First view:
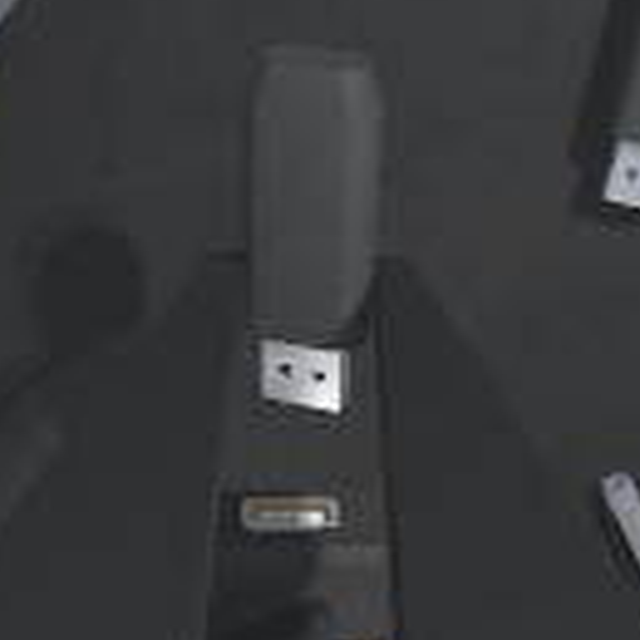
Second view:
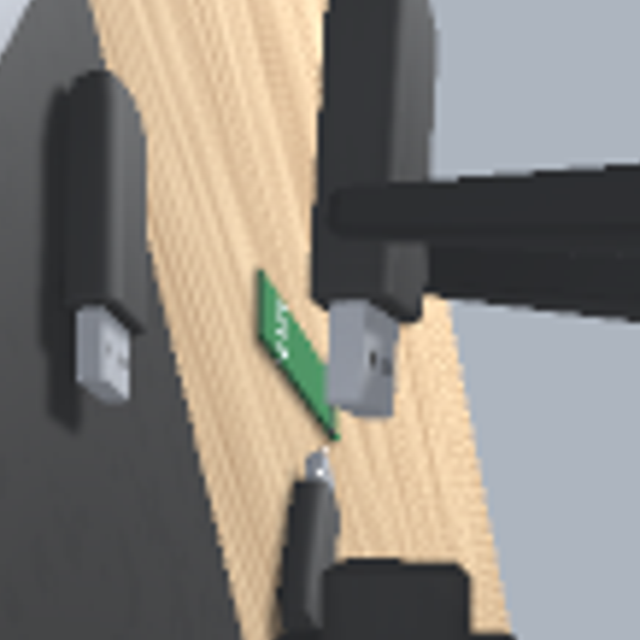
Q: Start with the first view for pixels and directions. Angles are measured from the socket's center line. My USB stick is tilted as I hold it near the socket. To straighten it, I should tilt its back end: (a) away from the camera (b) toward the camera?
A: a
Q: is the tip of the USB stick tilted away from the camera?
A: yes
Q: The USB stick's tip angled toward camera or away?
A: away
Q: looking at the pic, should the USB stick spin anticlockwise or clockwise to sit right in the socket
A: anticlockwise
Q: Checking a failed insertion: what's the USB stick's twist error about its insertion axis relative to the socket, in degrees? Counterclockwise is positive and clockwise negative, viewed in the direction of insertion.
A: -19.1°
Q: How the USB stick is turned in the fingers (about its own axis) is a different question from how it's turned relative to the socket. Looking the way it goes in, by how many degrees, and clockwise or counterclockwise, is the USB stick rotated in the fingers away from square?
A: It's rotated 15.7° clockwise away from square.
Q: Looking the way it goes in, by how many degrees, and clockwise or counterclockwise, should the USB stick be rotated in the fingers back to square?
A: It should be rotated 15.7° counterclockwise back to square.
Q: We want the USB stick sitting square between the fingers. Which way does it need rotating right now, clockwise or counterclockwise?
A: It needs rotating counterclockwise, by 15.7°.
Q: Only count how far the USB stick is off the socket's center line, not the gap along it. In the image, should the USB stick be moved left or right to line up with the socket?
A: Left
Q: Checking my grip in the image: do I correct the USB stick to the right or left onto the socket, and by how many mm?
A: Left, 1.9 mm
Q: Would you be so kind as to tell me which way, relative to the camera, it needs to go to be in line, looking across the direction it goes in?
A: Toward the camera
